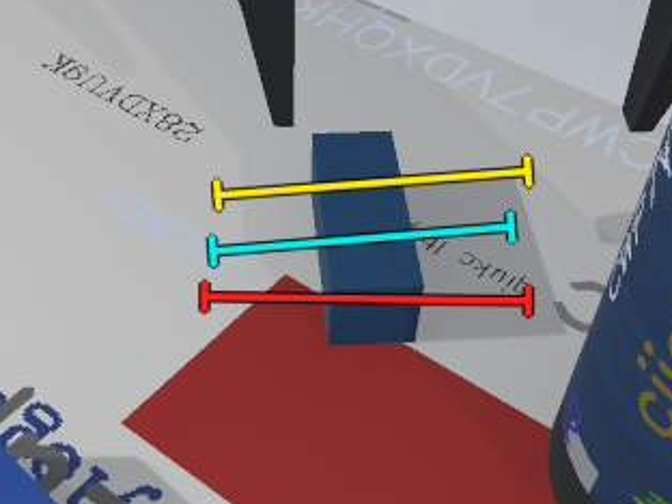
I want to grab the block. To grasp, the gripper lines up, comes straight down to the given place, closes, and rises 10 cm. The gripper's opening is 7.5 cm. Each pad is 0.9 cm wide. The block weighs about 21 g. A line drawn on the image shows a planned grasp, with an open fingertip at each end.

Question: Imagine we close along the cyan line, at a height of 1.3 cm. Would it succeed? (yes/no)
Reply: yes
